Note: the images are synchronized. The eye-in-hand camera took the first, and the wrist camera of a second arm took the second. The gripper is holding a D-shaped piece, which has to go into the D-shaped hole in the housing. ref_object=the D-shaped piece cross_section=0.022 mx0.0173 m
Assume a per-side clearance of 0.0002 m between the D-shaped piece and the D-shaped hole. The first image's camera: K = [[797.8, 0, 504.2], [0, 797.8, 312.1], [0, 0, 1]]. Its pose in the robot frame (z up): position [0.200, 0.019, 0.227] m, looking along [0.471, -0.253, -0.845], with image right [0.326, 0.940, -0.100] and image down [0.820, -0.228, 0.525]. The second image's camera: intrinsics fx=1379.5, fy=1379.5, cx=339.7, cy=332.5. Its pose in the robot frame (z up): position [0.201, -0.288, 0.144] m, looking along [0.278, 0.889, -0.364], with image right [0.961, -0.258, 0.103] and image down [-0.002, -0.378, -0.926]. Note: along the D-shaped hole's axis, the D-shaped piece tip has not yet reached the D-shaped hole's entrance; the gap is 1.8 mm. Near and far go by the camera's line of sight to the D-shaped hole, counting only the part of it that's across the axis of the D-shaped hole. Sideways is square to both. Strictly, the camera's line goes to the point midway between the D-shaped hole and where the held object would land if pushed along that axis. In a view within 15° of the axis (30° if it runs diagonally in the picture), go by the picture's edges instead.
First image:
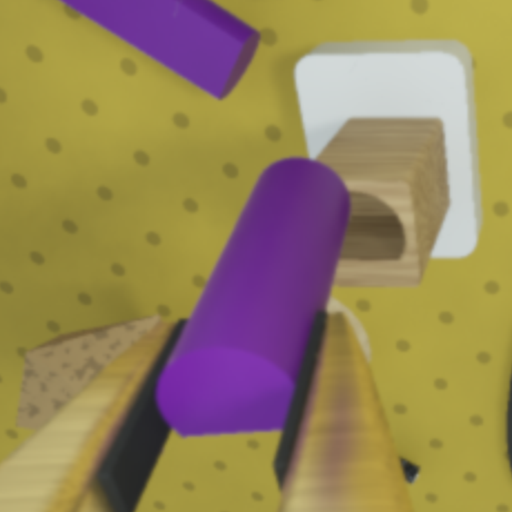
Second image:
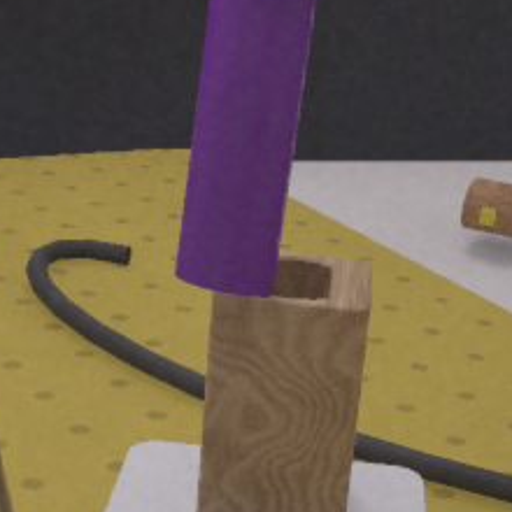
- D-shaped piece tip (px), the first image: (302, 201)
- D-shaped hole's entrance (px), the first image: (357, 236)
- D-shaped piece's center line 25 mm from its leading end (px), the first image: (283, 256)
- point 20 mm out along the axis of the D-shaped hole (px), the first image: (334, 278)
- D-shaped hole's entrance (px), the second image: (295, 276)
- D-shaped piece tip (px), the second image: (237, 281)
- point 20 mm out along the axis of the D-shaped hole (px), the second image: (305, 170)
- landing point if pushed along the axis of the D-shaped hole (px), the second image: (236, 291)
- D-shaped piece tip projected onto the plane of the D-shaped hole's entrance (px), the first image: (305, 198)
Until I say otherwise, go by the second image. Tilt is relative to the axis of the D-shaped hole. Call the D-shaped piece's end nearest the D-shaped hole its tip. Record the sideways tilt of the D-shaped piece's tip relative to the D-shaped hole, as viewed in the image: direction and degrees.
Left, 3.1°
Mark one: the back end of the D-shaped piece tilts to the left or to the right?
right
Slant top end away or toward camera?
toward
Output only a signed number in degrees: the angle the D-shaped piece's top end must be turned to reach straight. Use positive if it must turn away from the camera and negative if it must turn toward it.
-8.3
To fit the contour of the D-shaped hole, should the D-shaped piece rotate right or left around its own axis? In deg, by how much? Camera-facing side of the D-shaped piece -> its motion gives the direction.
0.0°
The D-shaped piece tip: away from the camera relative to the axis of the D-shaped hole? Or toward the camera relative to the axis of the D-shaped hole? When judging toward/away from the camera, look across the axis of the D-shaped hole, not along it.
toward
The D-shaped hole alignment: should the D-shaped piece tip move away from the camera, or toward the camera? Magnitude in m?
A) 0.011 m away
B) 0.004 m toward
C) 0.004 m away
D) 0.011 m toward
A
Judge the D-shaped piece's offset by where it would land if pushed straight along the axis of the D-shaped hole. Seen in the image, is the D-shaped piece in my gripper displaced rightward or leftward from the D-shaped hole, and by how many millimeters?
Leftward, 10 mm
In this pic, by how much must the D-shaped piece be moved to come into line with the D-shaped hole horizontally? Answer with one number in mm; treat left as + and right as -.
-10 mm
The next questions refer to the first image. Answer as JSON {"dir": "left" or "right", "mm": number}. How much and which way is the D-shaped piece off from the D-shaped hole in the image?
{"dir": "left", "mm": 15}
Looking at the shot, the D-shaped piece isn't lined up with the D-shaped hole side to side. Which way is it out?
Left
